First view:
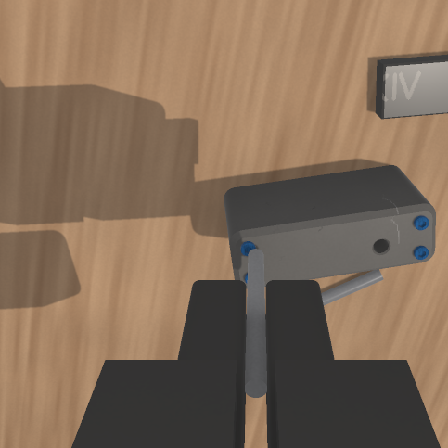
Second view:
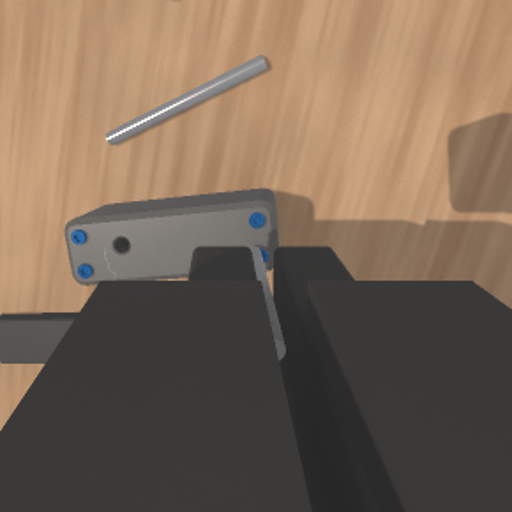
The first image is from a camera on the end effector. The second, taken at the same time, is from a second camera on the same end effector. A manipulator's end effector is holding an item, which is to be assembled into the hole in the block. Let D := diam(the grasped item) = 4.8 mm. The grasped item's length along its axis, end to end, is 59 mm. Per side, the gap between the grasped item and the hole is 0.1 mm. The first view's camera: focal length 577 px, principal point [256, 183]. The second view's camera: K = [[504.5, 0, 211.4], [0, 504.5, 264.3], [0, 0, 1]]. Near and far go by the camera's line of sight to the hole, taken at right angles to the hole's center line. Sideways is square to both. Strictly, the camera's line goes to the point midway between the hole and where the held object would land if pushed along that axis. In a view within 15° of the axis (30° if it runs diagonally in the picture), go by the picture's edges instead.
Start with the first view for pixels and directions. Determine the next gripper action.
Tilt the item's rear end 4° to the right and 5° further from the camera, pivoting on its tip. Shift the item 36.7 mm to the right and 15.3 mm further from the camera. Then push it straight in.
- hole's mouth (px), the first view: [381, 247]
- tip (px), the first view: [255, 255]
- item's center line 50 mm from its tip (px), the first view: [255, 361]
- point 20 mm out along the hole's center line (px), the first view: [402, 282]
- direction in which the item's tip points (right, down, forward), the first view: [0.00, -0.35, 0.94]
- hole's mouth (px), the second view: [121, 245]
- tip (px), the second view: [252, 253]
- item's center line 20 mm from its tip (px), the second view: [257, 277]
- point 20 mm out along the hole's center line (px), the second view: [99, 262]
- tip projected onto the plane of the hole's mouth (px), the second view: [253, 251]
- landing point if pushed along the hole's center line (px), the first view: [255, 251]
